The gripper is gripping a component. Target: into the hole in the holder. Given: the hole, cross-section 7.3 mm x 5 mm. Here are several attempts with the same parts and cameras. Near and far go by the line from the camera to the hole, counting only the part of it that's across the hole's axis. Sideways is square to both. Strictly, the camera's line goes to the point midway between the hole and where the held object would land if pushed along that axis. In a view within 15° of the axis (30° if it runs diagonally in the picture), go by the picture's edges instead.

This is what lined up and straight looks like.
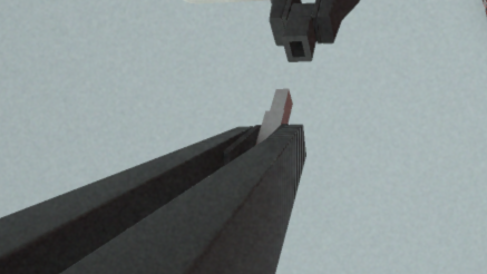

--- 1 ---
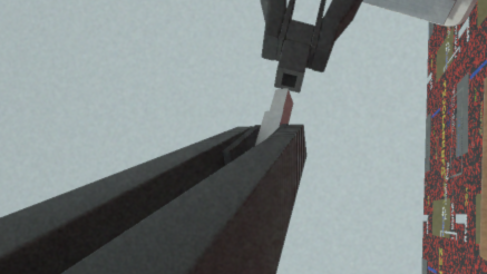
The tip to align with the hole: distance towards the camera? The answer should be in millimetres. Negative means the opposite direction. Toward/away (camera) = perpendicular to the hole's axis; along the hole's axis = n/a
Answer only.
-4.4
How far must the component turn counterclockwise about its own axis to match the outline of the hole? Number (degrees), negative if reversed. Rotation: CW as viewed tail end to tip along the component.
-24.7

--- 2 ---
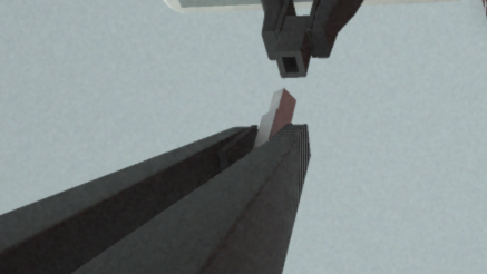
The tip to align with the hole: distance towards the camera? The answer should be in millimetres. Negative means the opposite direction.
0.6
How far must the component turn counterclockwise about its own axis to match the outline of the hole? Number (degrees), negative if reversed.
-28.5
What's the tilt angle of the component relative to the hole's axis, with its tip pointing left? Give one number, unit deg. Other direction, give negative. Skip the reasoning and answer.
0.0
